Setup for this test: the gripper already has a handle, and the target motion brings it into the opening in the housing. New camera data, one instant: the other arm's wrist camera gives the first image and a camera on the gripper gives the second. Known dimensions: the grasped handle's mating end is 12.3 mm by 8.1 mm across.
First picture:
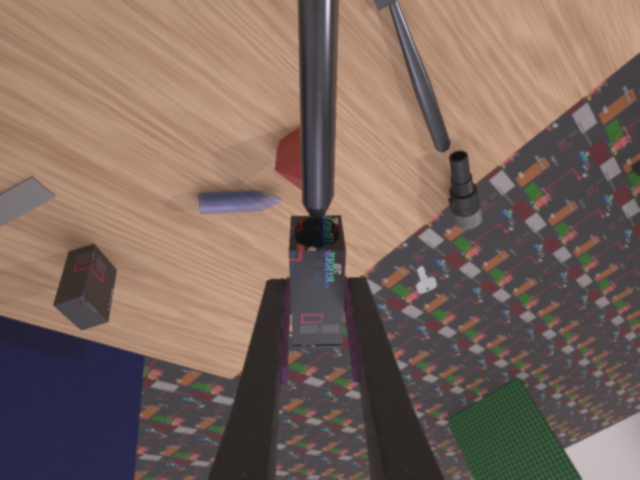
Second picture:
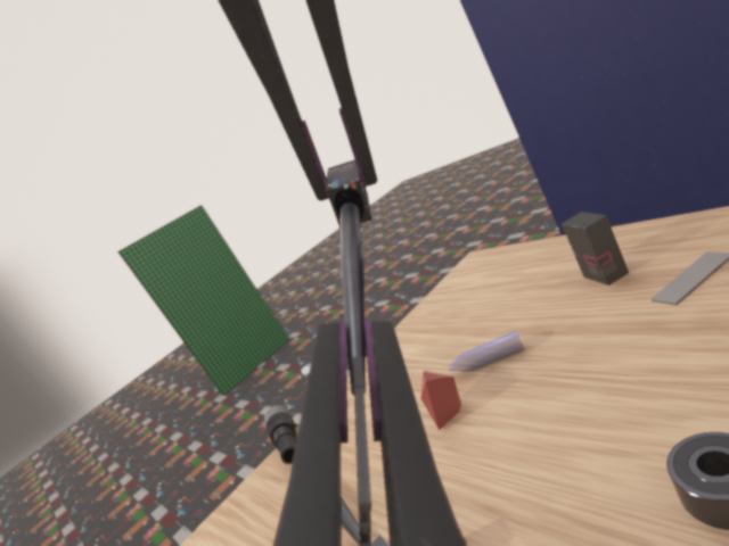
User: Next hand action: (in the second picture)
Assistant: Roll the handle 17 degrees anticlockwise, as seen from its rear end. Then push it straight in.
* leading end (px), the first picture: (318, 211)
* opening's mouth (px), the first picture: (316, 231)
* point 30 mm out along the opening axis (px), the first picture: (316, 131)
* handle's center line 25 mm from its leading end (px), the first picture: (318, 125)
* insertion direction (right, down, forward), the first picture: [-0.01, 0.84, 0.54]
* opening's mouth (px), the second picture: (349, 205)
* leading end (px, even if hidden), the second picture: (349, 213)
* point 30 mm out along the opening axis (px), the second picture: (351, 231)
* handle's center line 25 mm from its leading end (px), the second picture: (350, 235)
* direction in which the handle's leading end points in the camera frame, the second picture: [-0.05, -0.47, 0.88]
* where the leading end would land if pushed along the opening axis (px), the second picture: (349, 208)
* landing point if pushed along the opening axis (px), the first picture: (318, 229)
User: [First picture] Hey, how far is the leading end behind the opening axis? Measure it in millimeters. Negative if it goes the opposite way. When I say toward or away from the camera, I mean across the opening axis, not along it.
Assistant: 1.1
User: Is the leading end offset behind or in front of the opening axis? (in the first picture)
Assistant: behind
